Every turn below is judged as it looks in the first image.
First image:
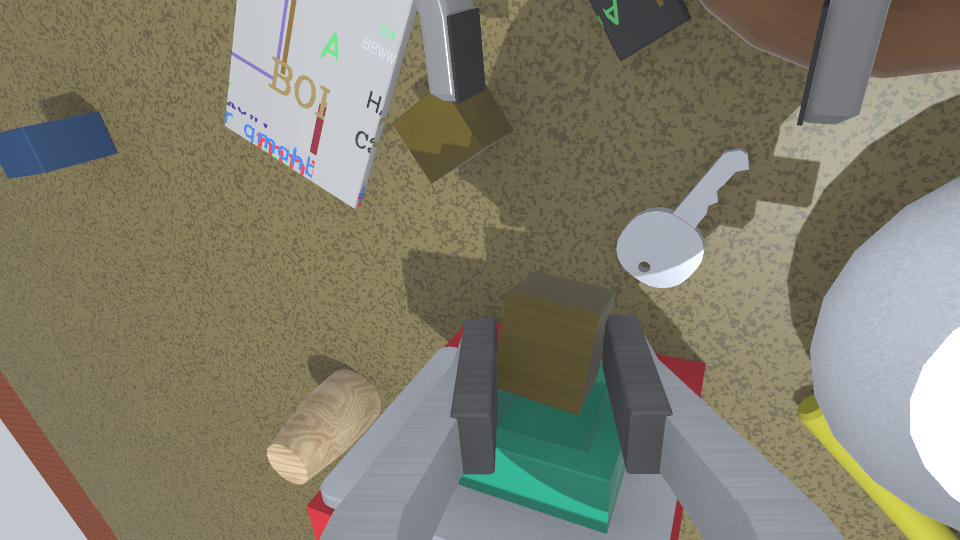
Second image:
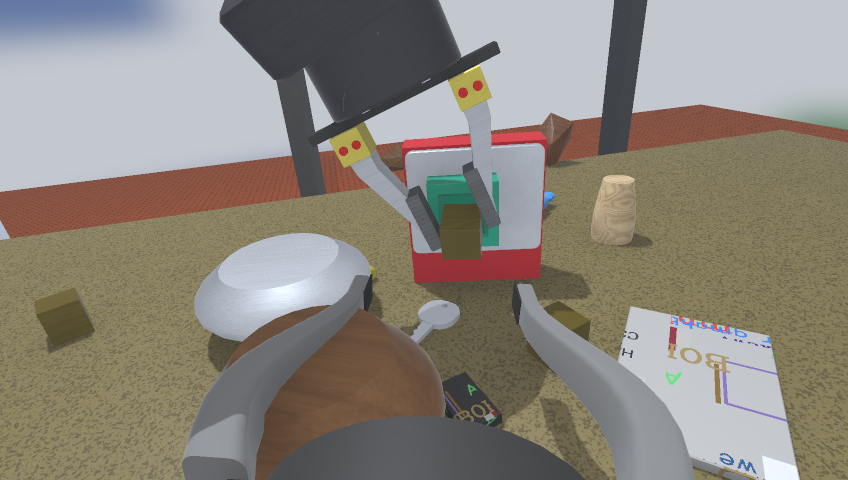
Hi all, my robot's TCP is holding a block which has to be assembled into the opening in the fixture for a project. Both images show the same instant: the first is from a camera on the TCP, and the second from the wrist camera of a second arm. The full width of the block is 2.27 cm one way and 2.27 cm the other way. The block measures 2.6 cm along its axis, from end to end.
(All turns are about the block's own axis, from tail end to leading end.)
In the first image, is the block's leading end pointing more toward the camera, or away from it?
Away
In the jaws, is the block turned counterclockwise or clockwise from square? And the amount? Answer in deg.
19° clockwise
